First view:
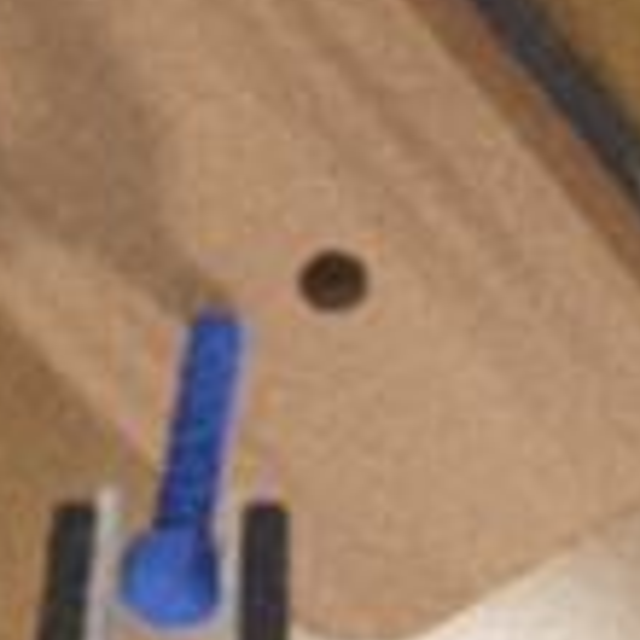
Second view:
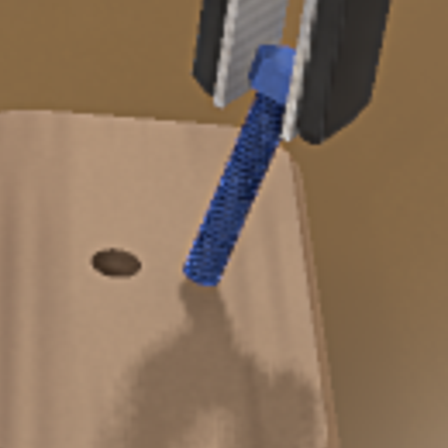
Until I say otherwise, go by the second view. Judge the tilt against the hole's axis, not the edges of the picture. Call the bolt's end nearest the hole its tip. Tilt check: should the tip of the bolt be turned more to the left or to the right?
right
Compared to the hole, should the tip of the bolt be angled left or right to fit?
Right.
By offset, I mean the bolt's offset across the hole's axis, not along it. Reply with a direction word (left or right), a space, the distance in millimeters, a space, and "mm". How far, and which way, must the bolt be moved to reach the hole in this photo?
left 8.4 mm
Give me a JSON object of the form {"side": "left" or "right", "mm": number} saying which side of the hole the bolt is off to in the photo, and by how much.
{"side": "right", "mm": 8.4}
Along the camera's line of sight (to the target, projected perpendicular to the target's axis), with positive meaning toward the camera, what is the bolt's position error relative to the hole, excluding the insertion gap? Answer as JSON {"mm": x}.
{"mm": 1.5}
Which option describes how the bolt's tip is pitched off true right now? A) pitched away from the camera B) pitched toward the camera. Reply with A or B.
B
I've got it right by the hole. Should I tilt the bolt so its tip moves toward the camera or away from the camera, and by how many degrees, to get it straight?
Tip away from the camera, 10°
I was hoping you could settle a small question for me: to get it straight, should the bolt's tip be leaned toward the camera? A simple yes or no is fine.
No
